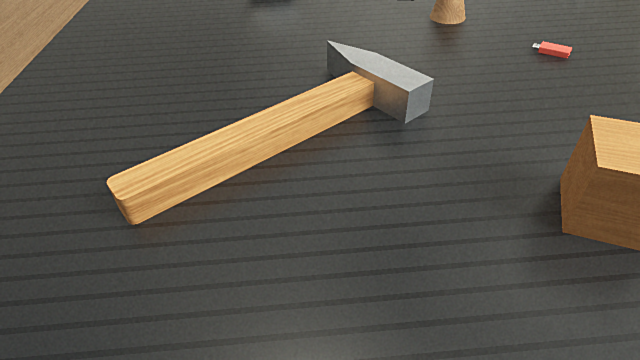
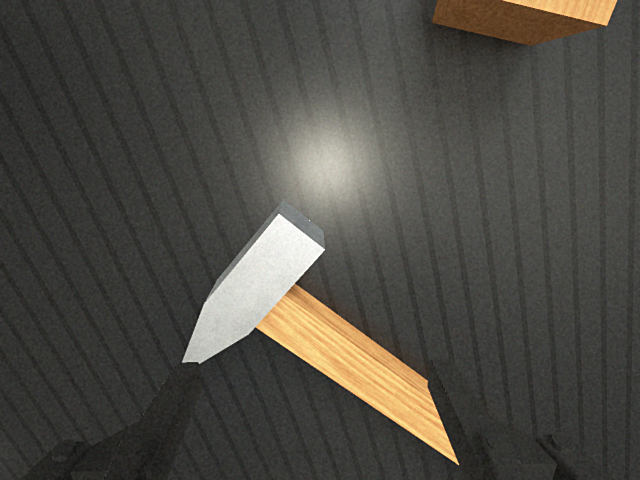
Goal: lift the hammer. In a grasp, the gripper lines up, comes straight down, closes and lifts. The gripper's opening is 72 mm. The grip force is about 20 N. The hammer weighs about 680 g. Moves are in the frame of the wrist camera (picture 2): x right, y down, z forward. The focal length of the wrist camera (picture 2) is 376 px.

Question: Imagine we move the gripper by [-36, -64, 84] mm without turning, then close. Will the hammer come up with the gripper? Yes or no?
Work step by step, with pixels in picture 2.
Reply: Open fingertips: [182, 201] and [316, 200]
Their height above the table: 9 mm
Way in: clear.
The fingers overlap it by 21 mm from their tips.
They only catch its edge, so the first finger pushes it aside.
Answer: No

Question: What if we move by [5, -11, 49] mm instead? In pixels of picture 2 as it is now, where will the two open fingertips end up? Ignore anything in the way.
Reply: [247, 311] and [408, 310]

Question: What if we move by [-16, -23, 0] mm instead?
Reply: [149, 304] and [377, 302]
